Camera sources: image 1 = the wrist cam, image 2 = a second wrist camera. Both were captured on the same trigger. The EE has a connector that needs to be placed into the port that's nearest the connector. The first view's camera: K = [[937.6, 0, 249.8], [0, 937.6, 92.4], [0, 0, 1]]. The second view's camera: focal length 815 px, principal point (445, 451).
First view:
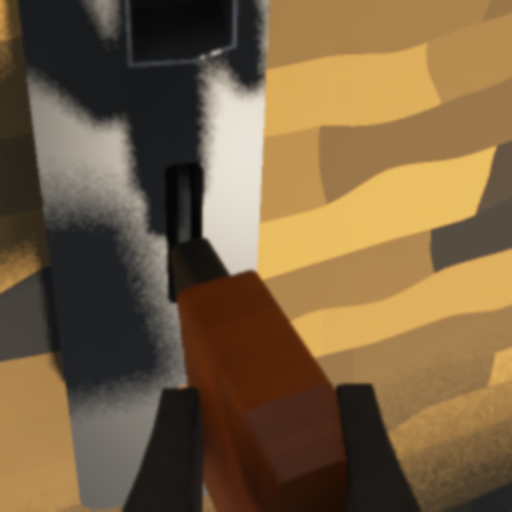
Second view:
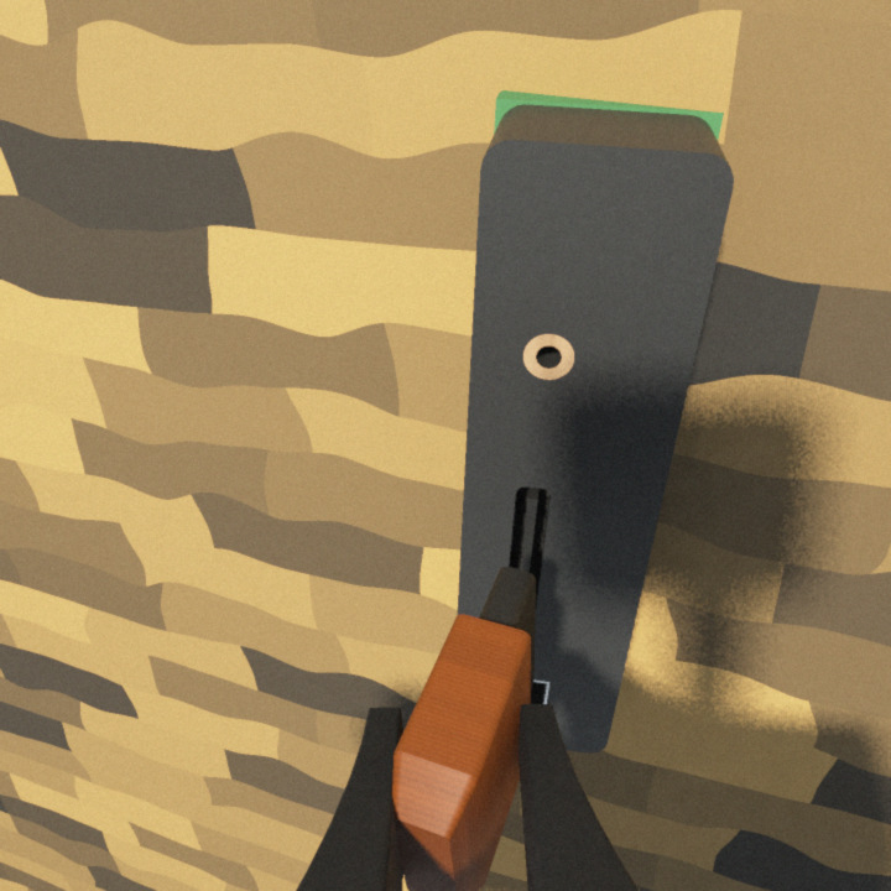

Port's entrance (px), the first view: (184, 237)
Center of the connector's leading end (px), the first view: (198, 323)
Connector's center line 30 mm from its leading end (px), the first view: (279, 475)
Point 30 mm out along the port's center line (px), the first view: (208, 385)
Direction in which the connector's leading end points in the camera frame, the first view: [-0.37, -0.40, 0.84]
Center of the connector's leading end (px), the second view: (518, 628)
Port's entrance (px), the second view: (526, 554)
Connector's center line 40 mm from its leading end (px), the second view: (427, 864)
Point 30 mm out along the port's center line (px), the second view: (512, 681)
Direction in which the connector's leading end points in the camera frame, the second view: [0.36, -0.63, 0.69]
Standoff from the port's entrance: 18.7 mm
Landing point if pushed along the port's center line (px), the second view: (526, 554)
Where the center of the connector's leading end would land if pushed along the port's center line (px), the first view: (184, 237)

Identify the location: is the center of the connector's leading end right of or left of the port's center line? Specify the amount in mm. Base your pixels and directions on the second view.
0.0 mm

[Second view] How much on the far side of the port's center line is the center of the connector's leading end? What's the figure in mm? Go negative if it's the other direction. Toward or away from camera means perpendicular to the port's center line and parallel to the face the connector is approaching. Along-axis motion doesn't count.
0.0

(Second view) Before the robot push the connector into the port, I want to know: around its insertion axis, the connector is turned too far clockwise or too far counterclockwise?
Too far counterclockwise

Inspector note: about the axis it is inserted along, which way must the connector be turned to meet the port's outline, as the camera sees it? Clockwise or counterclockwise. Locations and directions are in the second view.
clockwise

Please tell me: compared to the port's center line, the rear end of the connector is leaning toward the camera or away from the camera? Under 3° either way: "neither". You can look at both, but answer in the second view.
Away

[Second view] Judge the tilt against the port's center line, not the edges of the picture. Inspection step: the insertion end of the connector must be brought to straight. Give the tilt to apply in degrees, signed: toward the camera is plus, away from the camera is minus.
-9°

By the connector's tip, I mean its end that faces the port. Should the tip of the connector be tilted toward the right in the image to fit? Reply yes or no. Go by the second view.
no

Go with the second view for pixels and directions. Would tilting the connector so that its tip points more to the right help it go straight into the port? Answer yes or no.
no

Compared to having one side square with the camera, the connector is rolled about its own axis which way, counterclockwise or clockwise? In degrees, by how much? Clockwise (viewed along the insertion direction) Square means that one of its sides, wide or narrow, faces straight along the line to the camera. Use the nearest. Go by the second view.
Counterclockwise, 13°
